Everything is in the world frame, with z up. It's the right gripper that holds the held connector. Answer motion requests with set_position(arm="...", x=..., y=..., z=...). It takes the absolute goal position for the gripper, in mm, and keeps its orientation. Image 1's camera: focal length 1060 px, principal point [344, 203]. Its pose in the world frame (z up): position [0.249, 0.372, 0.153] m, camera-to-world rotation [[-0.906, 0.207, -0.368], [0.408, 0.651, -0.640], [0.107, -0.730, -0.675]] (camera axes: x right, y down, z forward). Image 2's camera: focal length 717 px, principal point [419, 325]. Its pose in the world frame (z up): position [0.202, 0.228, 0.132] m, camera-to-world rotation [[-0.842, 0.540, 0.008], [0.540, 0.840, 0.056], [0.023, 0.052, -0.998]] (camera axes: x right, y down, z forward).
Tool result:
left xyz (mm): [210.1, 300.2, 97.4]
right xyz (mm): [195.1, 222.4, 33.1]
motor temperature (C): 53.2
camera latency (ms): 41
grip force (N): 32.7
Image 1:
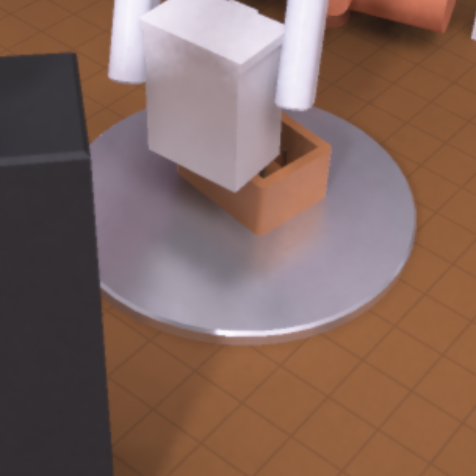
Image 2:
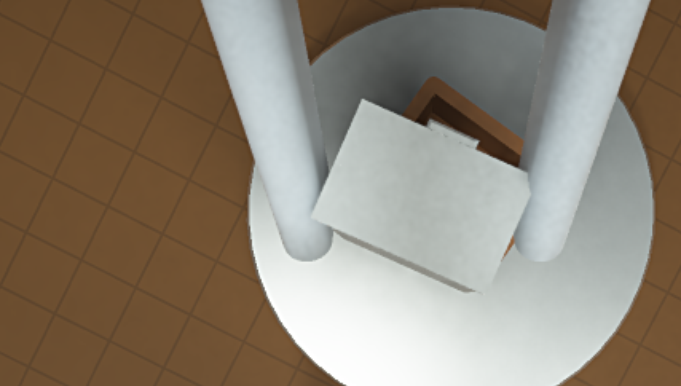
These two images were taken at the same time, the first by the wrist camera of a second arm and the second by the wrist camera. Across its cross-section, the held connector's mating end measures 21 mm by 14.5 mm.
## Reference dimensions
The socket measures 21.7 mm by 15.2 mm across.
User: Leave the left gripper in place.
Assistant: set_position(arm="left", x=210.1, y=300.2, z=97.4)
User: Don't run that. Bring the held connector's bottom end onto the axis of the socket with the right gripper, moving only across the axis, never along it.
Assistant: set_position(arm="right", x=185.4, y=219.0, z=33.1)
